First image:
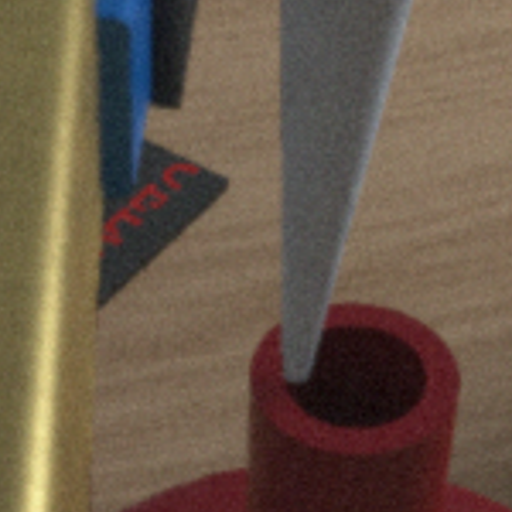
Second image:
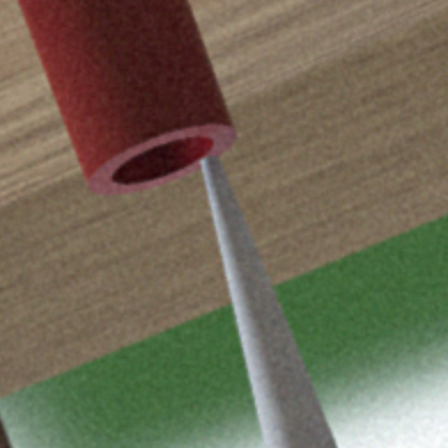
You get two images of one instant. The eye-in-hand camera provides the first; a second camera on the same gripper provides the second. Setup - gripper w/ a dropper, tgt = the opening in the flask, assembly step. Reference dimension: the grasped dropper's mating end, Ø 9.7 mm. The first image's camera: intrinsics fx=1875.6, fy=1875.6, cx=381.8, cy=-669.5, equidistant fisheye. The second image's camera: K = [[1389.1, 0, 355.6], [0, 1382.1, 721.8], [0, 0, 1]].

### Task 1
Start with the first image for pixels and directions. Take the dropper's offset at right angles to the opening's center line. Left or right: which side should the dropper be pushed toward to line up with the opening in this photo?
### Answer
right

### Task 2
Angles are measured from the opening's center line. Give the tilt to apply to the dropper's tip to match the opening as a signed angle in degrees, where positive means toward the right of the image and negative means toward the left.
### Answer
+3°

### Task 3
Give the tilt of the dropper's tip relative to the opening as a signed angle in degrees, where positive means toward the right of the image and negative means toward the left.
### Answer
-3°

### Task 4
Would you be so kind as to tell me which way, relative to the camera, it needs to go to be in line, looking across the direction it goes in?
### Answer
Away from the camera

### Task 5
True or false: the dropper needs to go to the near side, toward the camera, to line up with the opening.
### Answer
False

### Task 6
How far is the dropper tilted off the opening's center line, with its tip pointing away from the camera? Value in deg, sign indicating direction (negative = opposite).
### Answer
0
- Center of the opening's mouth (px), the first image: (354, 375)
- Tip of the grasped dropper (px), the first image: (295, 373)
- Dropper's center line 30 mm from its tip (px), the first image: (333, 88)
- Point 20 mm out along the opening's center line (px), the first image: (369, 196)
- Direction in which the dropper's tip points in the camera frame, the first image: [-0.11, 0.95, 0.29]
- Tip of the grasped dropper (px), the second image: (209, 159)
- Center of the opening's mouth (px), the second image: (162, 161)
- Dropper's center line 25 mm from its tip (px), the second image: (283, 392)
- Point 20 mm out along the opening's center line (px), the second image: (232, 347)
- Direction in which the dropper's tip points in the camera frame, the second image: [-0.30, -0.95, -0.11]
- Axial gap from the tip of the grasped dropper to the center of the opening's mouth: 1.2 mm
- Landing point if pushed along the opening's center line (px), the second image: (205, 147)
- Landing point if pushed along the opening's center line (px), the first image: (294, 382)

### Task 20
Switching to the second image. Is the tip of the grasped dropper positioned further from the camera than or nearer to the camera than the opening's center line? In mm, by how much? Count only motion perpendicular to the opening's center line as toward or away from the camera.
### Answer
Further, 0.9 mm

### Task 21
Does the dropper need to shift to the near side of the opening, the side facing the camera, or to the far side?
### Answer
near
